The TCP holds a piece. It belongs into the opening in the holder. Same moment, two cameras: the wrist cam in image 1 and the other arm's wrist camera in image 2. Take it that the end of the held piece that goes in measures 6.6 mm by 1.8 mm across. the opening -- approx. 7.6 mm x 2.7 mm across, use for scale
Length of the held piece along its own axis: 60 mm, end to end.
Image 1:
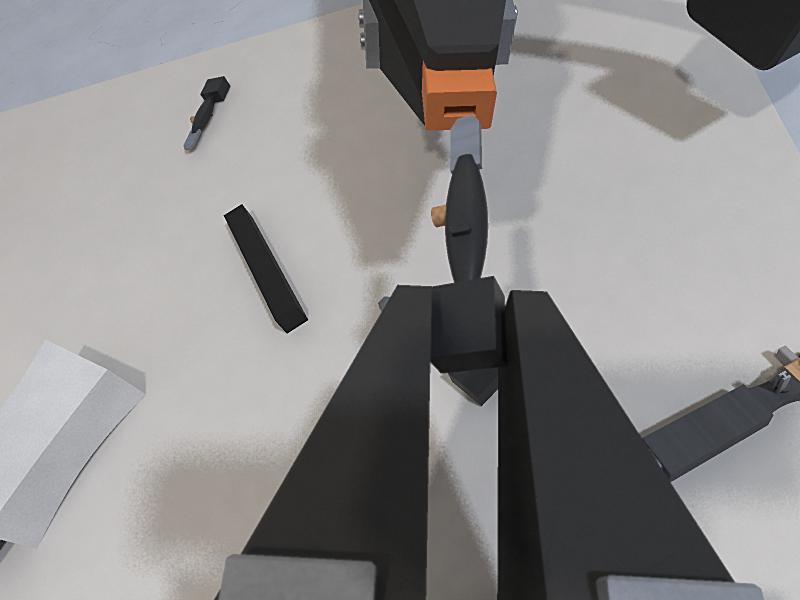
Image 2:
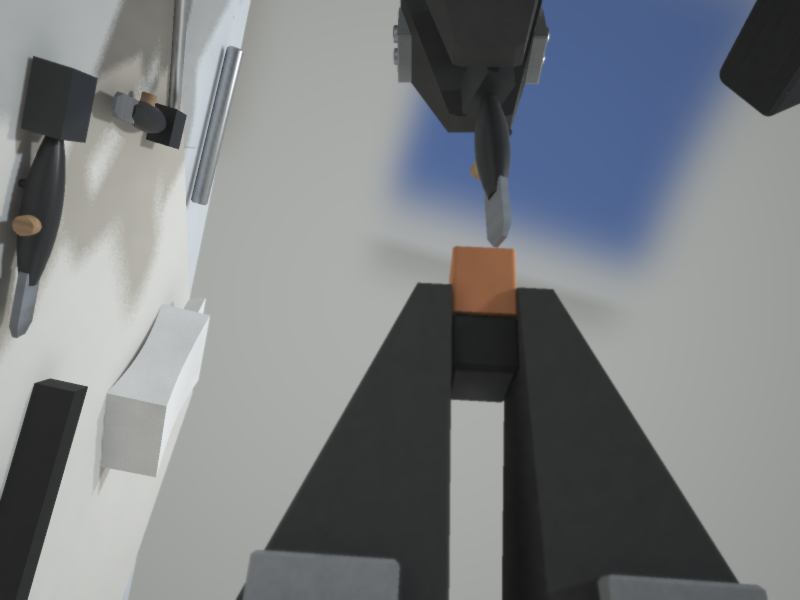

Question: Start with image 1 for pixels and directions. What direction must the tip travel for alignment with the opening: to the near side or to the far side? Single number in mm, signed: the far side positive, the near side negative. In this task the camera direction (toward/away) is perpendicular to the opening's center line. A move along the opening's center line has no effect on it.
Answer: +3.9
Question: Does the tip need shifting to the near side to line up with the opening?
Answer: No
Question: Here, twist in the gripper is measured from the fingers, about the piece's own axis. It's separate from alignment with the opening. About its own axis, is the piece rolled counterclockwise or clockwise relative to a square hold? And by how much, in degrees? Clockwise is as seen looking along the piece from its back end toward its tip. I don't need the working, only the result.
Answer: Counterclockwise, 24 degrees
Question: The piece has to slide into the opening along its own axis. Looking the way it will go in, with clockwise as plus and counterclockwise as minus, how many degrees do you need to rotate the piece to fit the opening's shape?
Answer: +24°
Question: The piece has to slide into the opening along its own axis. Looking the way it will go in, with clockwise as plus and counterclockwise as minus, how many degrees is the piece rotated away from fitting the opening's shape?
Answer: -24°
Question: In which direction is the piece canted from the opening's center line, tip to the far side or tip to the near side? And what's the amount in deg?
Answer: Near side, 1 degree
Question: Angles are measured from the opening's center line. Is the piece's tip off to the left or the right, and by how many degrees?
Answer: The right, 6°
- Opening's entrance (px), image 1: (460, 111)
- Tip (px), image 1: (465, 118)
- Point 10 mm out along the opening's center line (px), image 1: (464, 141)
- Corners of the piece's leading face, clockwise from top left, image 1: (457, 118), (473, 114), (474, 117), (458, 122)
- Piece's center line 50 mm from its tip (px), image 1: (466, 311)
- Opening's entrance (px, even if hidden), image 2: (479, 270)
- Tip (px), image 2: (500, 241)
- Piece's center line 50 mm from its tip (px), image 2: (487, 88)
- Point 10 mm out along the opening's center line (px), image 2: (479, 229)
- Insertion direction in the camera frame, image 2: [-0.07, 0.87, -0.48]
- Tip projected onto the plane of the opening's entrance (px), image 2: (500, 271)
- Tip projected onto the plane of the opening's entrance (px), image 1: (462, 97)
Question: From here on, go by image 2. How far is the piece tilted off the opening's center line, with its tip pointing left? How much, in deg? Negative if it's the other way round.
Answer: -2
